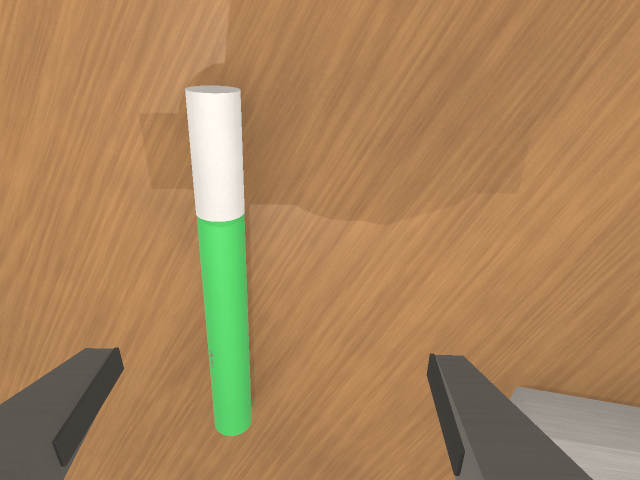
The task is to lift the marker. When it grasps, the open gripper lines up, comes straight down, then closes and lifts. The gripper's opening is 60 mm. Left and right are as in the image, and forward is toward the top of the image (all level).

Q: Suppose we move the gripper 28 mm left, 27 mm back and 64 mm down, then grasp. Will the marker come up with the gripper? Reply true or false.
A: false

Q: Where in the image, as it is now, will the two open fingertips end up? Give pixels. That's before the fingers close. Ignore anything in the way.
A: [136, 292] and [305, 295]

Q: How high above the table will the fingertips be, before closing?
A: 16 mm

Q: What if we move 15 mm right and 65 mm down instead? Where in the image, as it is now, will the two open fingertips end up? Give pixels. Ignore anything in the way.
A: [250, 223] and [434, 226]

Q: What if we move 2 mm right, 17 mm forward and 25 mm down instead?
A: [162, 225] and [424, 229]

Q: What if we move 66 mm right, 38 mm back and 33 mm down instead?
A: [411, 385] and [613, 389]
